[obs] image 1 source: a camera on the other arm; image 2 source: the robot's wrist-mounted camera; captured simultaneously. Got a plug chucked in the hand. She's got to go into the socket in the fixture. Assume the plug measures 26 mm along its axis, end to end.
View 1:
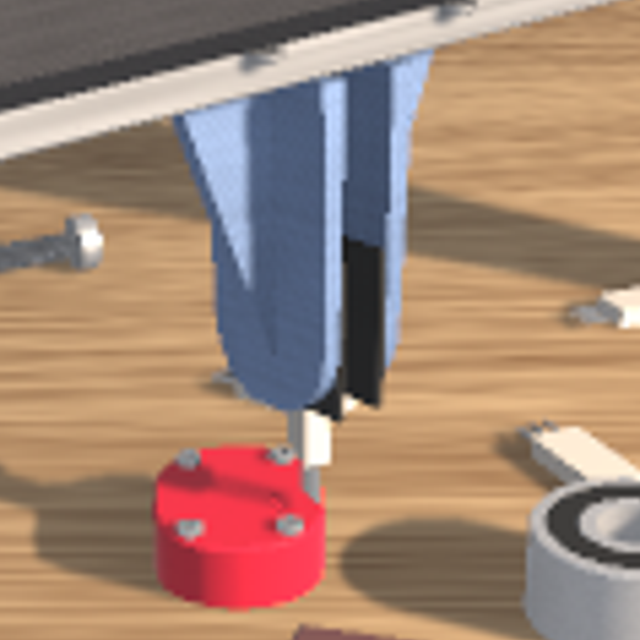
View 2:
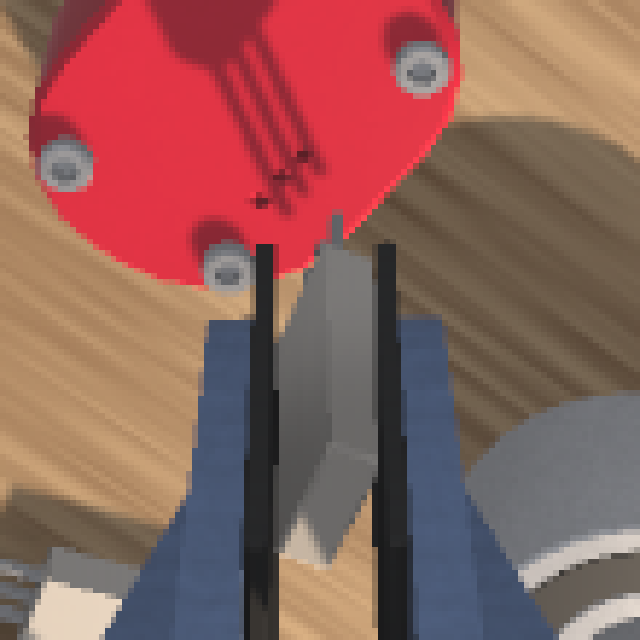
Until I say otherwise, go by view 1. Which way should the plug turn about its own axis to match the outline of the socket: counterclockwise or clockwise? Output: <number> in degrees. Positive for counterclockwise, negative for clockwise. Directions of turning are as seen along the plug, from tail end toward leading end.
-15
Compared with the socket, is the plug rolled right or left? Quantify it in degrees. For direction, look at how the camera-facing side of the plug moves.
15° right
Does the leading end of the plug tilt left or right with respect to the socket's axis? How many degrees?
2° right
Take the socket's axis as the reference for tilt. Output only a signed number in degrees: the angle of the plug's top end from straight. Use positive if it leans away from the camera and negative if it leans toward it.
5
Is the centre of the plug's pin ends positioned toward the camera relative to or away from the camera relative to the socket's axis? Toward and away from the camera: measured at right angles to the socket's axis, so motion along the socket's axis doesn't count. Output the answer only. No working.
Toward
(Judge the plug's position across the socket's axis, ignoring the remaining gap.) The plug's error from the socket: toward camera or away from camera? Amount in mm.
Toward camera, 1.4 mm.
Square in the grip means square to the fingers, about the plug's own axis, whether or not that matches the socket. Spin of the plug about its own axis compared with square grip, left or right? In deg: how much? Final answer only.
24° left
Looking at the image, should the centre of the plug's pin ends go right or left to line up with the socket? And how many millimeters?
5.2 mm left
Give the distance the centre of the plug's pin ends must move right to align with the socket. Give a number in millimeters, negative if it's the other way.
-5.2
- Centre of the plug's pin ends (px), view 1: x=311, y=495
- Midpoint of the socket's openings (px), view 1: x=275, y=501
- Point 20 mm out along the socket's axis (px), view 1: x=274, y=379
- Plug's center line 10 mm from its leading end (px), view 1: x=308, y=433
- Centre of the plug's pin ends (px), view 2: x=322, y=245
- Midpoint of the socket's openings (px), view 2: x=281, y=178
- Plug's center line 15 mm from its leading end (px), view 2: x=326, y=382
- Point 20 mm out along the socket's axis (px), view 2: x=268, y=382
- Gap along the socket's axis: 1.6 mm
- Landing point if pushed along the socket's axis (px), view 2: x=322, y=230
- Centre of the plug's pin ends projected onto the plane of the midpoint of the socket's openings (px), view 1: x=311, y=505
